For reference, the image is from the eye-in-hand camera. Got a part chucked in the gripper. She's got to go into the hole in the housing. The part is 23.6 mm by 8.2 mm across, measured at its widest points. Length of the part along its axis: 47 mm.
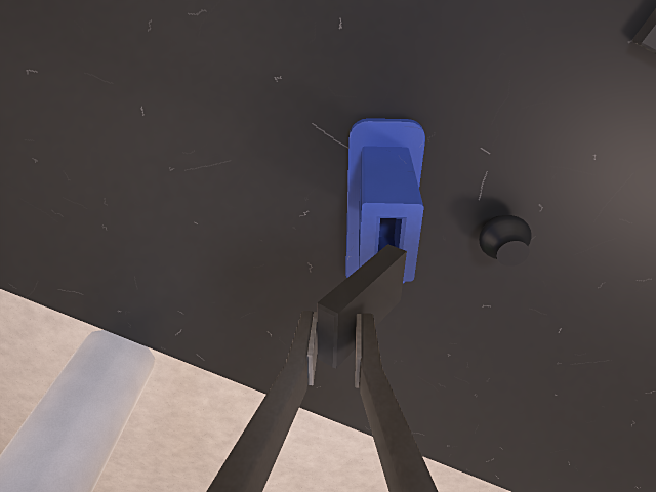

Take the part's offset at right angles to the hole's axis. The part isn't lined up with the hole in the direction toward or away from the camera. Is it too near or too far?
Too near

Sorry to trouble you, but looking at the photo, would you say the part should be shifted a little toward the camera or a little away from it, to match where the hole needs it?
away

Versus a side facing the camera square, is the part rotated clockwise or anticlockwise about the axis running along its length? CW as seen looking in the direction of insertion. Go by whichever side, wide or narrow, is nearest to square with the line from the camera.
anticlockwise

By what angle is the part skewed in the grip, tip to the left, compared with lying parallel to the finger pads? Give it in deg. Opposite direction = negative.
-32

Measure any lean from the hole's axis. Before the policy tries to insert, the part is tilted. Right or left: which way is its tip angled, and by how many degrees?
Right, 31 degrees

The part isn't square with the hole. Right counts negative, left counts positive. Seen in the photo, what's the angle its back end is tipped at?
31°

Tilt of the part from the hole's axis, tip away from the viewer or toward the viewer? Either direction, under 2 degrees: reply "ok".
away

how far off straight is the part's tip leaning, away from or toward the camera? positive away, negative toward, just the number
+10°

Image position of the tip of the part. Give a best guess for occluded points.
(395, 271)

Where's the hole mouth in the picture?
(389, 244)

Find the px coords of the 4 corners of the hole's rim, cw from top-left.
(380, 220), (402, 220), (397, 266), (377, 266)

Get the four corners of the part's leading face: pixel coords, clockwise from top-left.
(390, 245), (405, 251), (399, 296), (385, 291)

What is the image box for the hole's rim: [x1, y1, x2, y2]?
[377, 220, 402, 266]

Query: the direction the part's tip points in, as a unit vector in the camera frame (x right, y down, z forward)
[0.59, -0.39, 0.71]

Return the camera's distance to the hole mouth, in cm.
18.9 cm

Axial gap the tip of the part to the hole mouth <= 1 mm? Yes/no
no

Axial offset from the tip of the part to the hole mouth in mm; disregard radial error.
21.0 mm

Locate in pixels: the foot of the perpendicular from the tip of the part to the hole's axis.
(392, 273)

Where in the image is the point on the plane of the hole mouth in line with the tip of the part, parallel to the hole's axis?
(392, 242)
